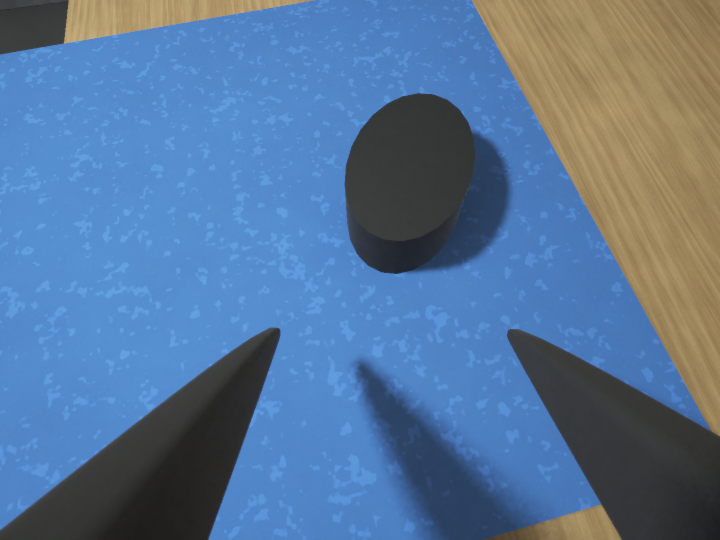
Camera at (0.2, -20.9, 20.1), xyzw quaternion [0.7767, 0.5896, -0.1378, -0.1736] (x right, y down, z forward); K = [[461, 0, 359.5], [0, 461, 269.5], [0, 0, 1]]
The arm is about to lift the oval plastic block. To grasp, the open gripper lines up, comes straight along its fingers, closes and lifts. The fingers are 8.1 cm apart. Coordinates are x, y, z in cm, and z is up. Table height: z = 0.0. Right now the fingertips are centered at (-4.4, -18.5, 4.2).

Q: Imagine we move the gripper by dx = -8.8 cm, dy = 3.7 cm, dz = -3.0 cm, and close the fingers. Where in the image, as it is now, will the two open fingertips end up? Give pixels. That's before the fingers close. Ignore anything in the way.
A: (329, 171) and (489, 171)

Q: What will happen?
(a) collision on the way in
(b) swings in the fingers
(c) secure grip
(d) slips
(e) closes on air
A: c

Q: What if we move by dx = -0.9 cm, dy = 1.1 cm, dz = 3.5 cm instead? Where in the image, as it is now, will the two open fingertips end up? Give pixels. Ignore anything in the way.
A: (292, 259) and (562, 260)

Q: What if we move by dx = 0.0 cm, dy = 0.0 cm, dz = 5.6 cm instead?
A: (243, 263) and (569, 264)

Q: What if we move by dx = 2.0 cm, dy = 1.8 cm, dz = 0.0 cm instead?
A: (343, 373) and (580, 375)
